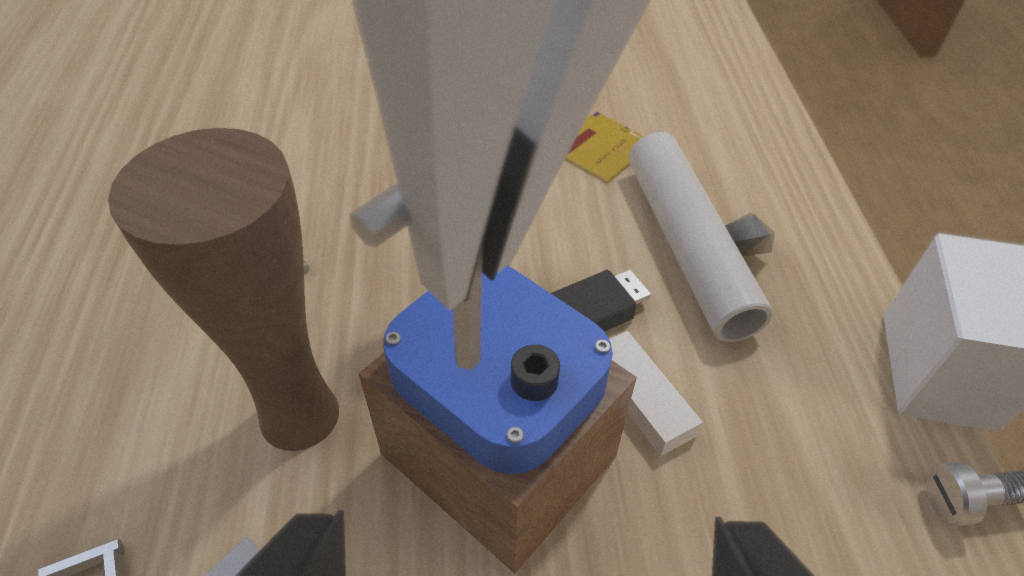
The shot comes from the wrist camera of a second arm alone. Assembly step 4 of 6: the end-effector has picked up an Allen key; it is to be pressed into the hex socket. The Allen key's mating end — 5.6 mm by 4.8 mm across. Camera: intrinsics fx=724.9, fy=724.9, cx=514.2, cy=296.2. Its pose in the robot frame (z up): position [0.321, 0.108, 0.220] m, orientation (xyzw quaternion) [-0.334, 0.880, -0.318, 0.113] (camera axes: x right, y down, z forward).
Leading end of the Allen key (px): (467, 359)
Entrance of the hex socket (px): (535, 363)
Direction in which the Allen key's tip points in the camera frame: [-0.05, 0.60, 0.80]
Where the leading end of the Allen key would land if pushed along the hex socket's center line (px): (471, 425)
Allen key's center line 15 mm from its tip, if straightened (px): (464, 314)
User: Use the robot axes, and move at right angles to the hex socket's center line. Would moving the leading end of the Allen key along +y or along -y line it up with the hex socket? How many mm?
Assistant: -y, 23 mm
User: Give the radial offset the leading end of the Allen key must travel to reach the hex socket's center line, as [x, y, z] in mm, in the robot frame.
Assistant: [0.1, -23.0, 0.0]
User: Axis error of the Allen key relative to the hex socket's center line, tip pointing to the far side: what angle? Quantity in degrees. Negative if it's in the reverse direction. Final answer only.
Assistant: 3
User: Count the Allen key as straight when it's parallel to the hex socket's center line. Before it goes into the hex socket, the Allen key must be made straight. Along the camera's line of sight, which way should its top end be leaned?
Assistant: Away from the camera
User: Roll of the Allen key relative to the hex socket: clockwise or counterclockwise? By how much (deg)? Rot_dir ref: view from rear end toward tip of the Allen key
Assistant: Clockwise, 2 deg
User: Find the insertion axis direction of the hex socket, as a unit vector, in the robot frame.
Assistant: [0.00, 0.00, -1.00]
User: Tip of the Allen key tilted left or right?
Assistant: Left
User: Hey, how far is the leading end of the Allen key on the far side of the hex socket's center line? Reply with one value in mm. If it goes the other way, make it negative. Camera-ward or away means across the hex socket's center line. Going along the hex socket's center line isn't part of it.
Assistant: -17
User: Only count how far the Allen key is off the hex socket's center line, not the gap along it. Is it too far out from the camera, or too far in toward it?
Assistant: Too far in toward the camera, 17 mm.
